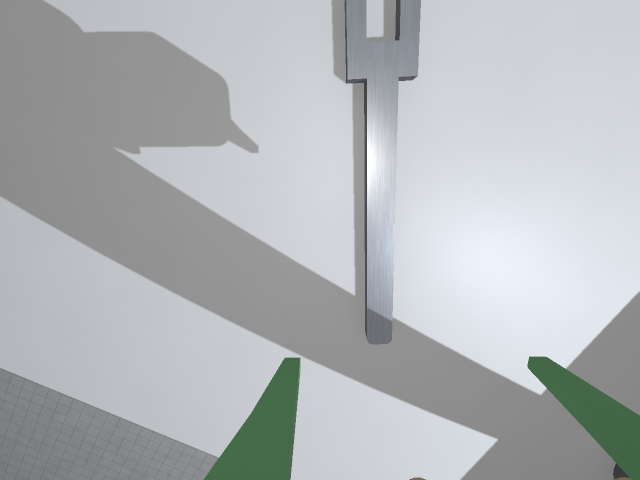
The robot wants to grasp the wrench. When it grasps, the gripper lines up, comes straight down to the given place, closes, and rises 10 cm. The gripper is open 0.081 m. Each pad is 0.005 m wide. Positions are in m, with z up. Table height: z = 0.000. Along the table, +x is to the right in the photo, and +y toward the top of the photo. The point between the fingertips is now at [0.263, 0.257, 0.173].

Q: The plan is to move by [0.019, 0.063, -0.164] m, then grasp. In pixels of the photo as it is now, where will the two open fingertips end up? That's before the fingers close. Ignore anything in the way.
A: [335, 165] and [432, 164]

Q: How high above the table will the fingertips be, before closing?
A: 0.008 m

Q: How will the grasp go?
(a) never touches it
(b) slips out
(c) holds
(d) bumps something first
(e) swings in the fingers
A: c
